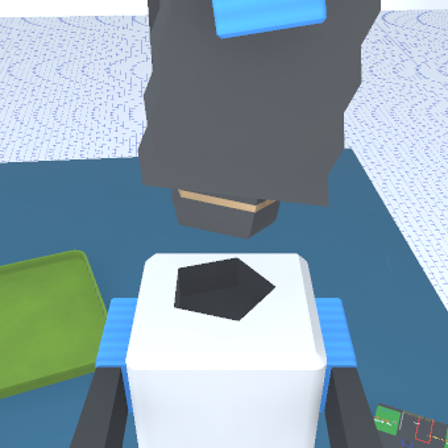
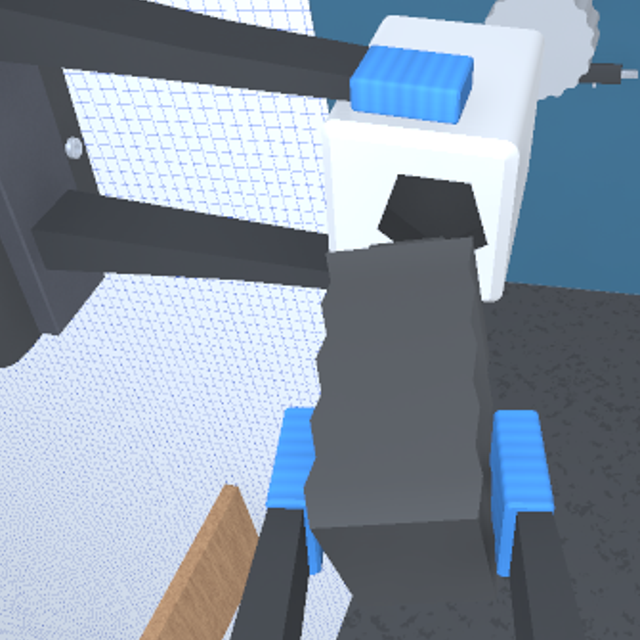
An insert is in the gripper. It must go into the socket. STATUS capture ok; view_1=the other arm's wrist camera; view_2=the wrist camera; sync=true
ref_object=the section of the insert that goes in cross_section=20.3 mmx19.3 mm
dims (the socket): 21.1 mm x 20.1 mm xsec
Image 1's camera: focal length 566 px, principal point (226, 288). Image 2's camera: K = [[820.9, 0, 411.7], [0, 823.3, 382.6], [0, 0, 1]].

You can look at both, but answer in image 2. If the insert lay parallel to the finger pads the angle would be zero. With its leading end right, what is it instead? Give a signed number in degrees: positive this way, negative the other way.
0

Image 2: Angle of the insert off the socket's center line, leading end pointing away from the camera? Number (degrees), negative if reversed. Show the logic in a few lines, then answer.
If it were straight, the insert would be seen about 40° from end-on
It's seen about 48° from end-on
Its rear end leans 48 - 40 = 8° away from the camera, so its leading end points toward the camera
So: -8

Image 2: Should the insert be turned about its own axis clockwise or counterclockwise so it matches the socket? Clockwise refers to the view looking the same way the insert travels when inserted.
Clockwise
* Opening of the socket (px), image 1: (220, 286)
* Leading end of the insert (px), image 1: (220, 217)
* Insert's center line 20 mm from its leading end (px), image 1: (239, 105)
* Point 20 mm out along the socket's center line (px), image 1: (220, 197)
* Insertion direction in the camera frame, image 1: [0.00, 0.80, 0.61]
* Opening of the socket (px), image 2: (432, 221)
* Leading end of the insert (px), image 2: (414, 274)
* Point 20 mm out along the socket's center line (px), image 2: (409, 289)
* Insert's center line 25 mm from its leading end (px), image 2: (413, 397)
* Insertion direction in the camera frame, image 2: [0.21, -0.70, 0.68]
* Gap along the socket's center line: 15.9 mm
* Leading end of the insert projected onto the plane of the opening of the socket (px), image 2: (432, 221)
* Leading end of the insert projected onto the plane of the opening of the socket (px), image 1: (220, 286)

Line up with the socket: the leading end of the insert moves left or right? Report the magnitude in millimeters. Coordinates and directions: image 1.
0.1 mm right

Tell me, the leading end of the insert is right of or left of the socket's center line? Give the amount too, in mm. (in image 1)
0.1 mm left

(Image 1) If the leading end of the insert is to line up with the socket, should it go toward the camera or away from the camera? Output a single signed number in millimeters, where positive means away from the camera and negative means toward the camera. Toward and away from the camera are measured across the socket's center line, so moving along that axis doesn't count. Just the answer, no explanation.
0.0
